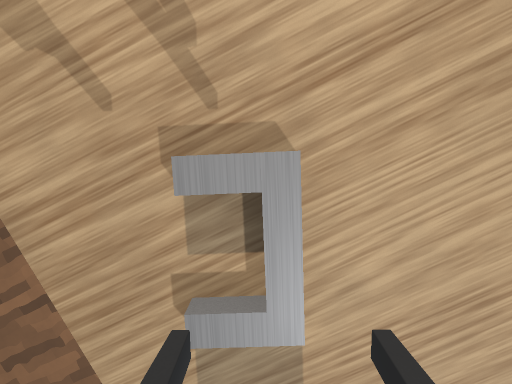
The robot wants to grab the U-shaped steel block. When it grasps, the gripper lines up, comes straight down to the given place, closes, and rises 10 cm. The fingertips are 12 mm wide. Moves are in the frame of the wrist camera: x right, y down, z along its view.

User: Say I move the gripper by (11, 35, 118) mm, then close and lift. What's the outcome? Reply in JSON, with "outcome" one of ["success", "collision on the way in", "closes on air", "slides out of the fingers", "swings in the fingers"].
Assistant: {"outcome": "collision on the way in"}
